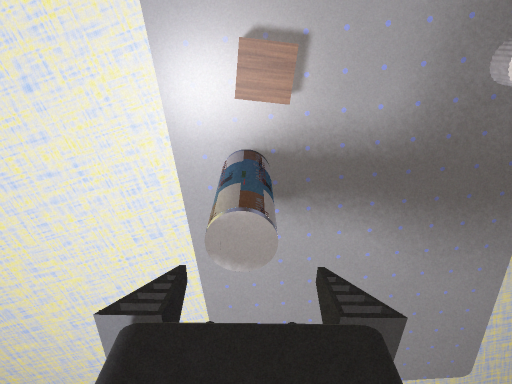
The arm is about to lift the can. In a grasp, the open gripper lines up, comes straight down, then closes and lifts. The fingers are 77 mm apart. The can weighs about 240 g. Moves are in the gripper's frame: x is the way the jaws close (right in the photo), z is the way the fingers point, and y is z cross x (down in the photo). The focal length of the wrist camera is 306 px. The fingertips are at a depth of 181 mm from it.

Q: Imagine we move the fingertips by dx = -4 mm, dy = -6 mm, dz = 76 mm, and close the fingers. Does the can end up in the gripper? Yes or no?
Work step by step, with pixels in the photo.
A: Open fingertips: (200, 203) and (295, 204)
Their height above the table: 98 mm
Way in: clear.
The fingers overlap it by 36 mm from their tips.
Width at the pads: 53 mm
Once gripped, the pads press on it head-on.
Weight: about 240 g
Center of mass: (244, 199), 12 mm horizontally from the middle of where it's gripped
The pads can hold that.
Answer: Yes

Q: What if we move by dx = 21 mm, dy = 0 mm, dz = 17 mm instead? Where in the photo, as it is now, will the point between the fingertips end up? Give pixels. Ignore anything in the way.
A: (284, 256)

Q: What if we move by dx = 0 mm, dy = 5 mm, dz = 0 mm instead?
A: (252, 279)

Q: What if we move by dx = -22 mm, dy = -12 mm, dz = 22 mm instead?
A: (217, 235)

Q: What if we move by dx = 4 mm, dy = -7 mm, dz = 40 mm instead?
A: (258, 227)

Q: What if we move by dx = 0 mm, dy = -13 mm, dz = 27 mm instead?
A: (252, 229)

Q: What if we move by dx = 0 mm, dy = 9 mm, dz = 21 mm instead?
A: (252, 262)

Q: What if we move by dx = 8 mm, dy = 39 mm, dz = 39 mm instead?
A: (262, 279)

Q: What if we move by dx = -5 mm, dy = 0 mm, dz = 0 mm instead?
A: (242, 273)
